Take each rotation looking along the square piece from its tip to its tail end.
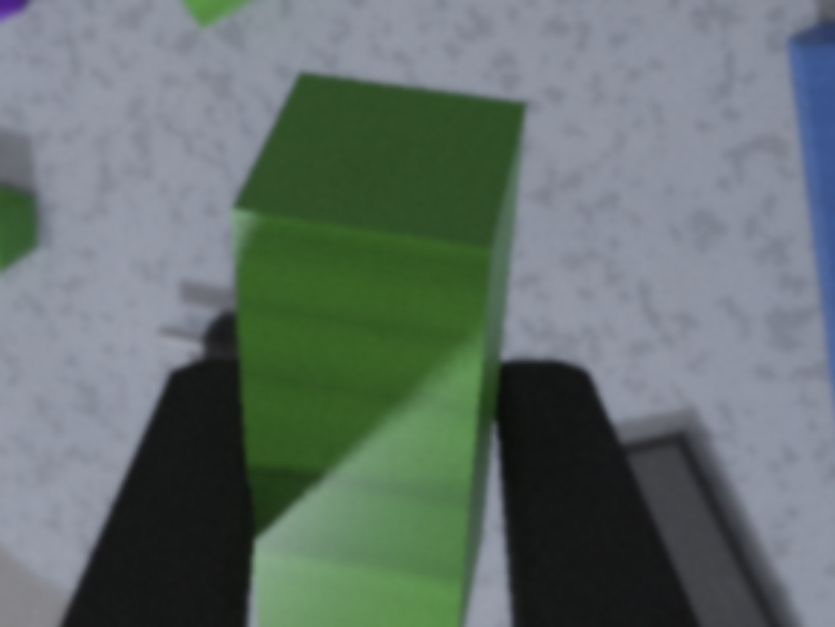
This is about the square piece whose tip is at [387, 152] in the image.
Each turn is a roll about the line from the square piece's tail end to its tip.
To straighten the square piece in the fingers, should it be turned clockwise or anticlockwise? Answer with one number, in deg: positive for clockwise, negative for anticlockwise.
-12
